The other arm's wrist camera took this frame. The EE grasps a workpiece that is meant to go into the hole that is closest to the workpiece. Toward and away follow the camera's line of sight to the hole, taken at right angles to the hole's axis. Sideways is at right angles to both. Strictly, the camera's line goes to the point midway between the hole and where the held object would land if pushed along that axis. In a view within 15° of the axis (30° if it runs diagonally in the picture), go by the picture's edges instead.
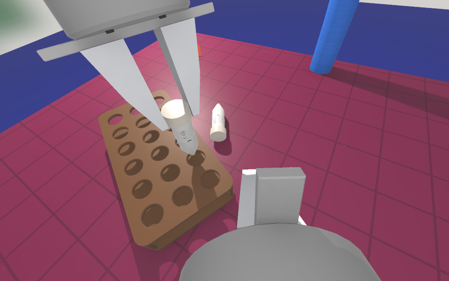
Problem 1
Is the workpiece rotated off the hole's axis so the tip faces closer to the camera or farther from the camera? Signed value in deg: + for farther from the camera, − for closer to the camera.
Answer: 1
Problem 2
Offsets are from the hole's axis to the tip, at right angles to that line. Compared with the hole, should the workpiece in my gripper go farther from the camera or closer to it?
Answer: It should go closer to the camera.
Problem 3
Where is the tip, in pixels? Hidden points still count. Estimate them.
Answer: (192, 153)
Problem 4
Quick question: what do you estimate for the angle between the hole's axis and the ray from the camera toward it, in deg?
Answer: 35 deg
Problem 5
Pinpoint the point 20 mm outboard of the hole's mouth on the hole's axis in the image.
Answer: (192, 148)
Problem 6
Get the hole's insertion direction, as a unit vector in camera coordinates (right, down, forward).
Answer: [0.06, 0.61, 0.79]
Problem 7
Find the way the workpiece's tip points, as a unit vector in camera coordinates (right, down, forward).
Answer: [0.06, 0.60, 0.80]
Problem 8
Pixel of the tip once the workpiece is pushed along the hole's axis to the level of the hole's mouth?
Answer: (194, 156)
